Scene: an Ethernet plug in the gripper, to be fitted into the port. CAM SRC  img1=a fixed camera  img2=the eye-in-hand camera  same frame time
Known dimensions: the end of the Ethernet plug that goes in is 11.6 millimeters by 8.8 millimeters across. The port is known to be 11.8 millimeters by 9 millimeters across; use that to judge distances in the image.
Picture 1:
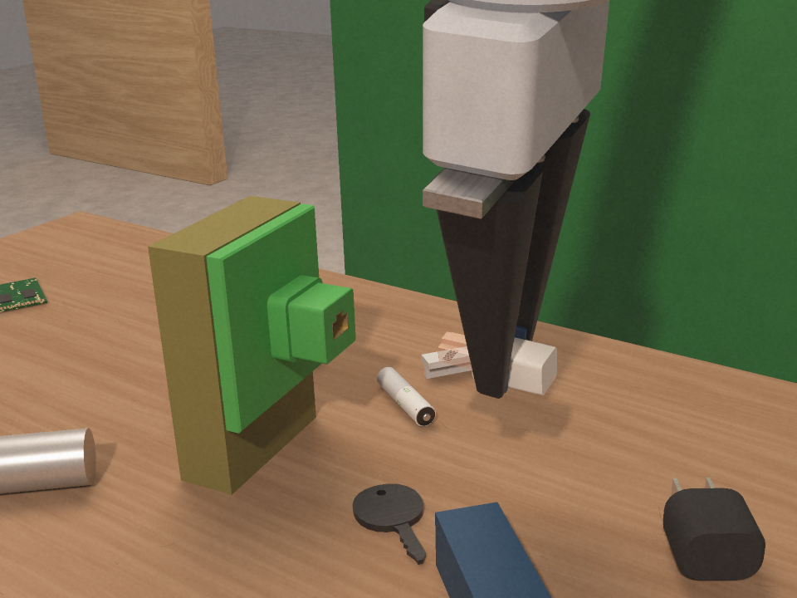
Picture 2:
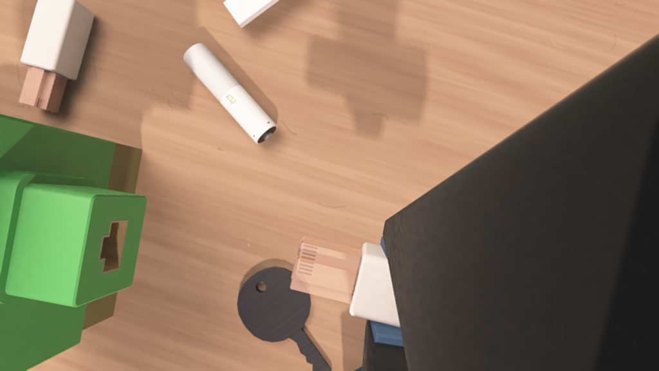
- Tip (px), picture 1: (444, 346)
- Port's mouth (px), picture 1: (340, 326)
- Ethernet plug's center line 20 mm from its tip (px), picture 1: (491, 357)
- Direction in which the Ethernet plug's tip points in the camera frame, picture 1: [-0.86, -0.19, 0.47]
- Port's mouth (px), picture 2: (115, 245)
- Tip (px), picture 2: (296, 261)
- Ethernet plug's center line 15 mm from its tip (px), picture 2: (356, 276)
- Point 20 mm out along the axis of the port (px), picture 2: (193, 259)
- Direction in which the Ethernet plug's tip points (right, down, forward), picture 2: [-0.97, -0.23, 0.06]
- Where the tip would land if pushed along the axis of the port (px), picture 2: (123, 231)
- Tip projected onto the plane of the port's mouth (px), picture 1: (344, 327)
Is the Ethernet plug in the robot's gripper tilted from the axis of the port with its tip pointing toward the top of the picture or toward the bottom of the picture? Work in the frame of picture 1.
Up
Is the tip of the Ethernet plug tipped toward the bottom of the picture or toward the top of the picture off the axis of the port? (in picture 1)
Up
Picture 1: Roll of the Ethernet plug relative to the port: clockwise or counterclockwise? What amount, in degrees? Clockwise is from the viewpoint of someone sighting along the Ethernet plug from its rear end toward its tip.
Counterclockwise, 8.1 deg
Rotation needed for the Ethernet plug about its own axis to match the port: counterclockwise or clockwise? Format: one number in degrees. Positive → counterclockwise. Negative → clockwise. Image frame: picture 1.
-8.1
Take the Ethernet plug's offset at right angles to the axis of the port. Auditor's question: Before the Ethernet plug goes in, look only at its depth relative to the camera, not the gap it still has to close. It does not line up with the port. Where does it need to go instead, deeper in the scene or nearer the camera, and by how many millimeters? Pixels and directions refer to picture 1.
Nearer the camera, 4.2 mm
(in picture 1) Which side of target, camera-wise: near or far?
Far.
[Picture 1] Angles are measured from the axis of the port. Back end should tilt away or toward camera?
away
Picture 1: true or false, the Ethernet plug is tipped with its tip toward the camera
false
